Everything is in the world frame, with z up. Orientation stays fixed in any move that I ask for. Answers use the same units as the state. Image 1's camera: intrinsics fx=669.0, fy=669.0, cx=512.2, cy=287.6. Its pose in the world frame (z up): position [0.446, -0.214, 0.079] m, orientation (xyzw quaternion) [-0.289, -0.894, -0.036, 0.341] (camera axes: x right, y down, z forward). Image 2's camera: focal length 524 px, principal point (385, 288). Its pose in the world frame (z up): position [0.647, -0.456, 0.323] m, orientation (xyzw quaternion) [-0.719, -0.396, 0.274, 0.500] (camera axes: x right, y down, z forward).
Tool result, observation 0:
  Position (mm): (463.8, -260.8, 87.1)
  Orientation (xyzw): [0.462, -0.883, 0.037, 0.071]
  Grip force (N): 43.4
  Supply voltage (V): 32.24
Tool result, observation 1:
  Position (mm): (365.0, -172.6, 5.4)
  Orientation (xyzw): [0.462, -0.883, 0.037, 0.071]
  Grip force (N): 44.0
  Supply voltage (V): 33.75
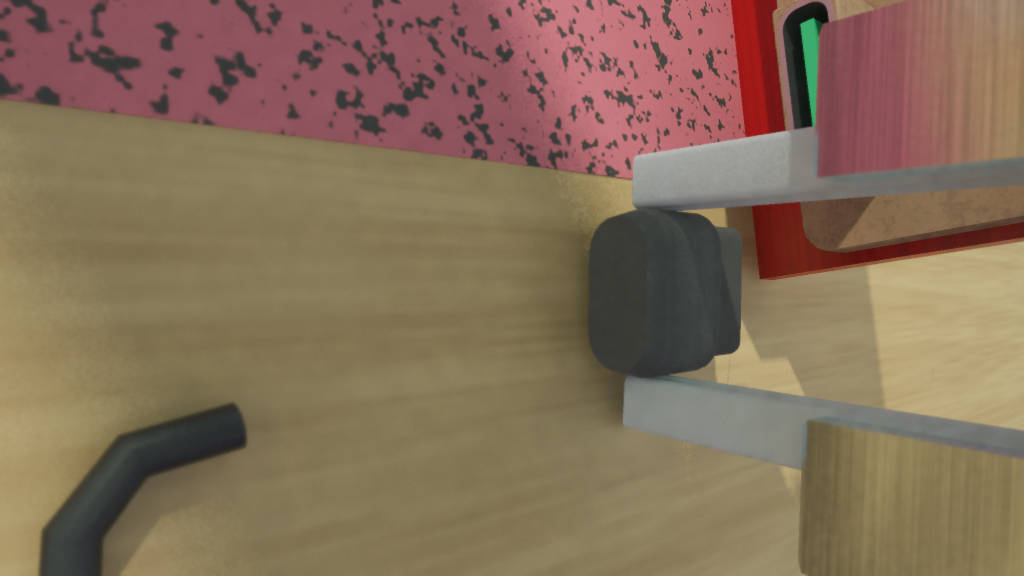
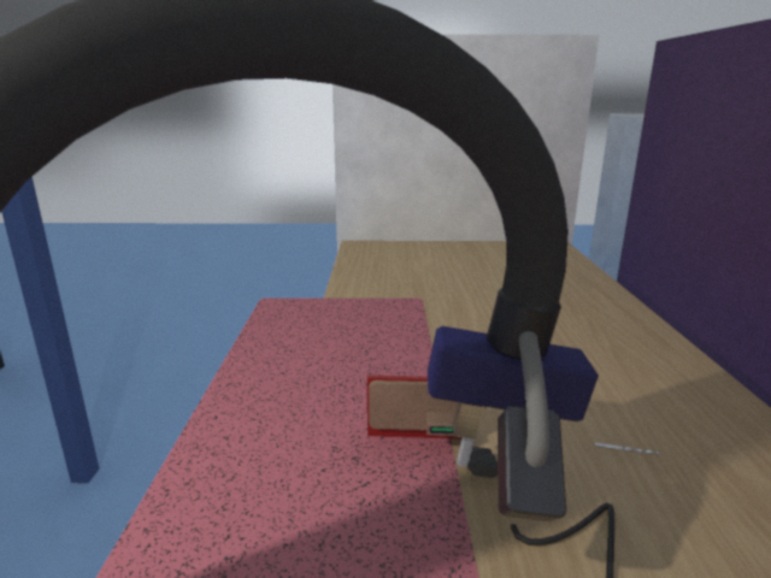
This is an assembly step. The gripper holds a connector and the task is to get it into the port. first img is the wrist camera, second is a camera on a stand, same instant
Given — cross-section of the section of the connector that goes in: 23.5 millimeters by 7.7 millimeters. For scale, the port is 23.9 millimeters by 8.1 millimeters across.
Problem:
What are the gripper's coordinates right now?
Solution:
(365.0, -172.6, 5.4)
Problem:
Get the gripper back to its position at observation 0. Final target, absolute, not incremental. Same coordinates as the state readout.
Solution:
(463.8, -260.8, 87.1)
